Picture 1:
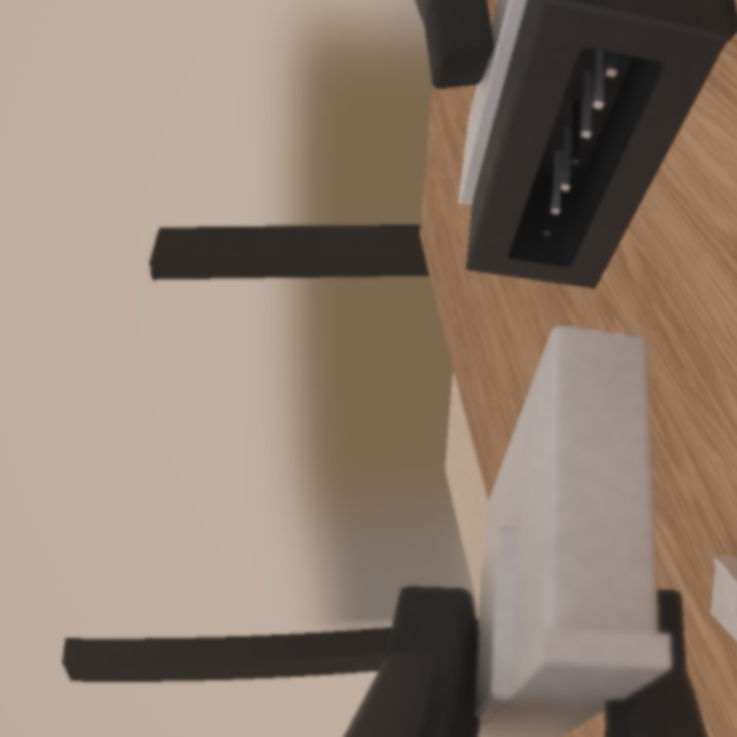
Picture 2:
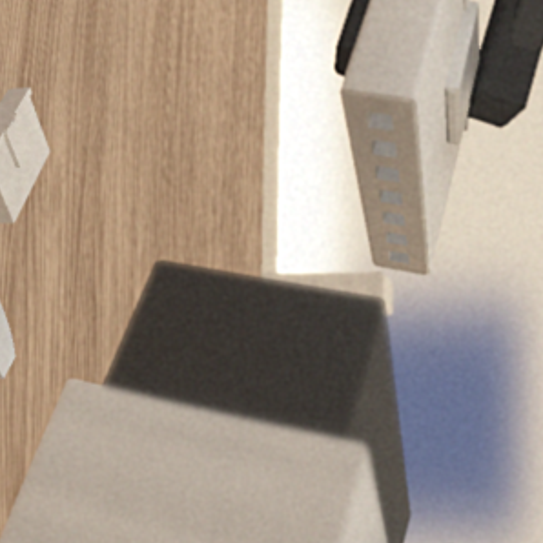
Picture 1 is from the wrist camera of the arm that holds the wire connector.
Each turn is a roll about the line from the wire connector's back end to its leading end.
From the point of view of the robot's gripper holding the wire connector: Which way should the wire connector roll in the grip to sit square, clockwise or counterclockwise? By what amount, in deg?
16 deg counterclockwise
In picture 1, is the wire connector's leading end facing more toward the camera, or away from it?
Away
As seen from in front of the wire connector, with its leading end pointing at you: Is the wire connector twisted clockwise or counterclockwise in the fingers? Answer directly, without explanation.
Counterclockwise
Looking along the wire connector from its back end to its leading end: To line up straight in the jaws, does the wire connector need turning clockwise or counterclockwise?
Counterclockwise
